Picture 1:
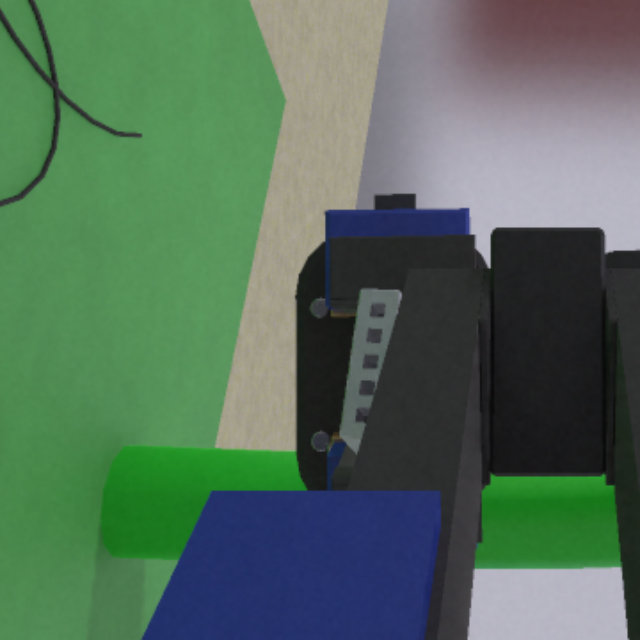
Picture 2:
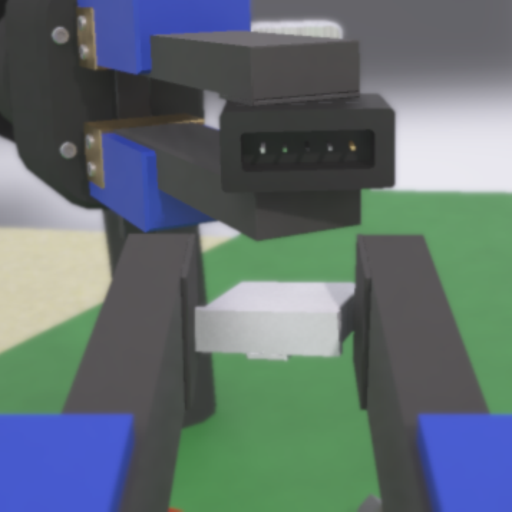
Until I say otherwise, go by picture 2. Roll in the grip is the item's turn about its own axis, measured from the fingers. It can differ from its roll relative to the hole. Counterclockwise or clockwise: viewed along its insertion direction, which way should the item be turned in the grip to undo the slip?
It should be turned clockwise in the grip.
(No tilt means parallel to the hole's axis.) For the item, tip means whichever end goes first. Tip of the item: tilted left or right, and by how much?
Right by 19°
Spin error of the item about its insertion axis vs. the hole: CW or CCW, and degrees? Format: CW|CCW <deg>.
CCW 3
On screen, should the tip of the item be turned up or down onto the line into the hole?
up
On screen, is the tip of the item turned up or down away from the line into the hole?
down
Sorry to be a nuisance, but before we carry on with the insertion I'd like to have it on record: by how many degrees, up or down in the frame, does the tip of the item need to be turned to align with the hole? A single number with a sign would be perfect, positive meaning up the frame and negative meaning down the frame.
+3°
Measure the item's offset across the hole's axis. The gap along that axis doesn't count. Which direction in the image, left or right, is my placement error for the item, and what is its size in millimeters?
Left, 1 mm
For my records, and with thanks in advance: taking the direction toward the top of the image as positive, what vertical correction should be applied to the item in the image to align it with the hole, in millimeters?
+27 mm
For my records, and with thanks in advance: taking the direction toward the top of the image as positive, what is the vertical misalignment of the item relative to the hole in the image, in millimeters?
-27 mm
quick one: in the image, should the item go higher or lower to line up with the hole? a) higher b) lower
a
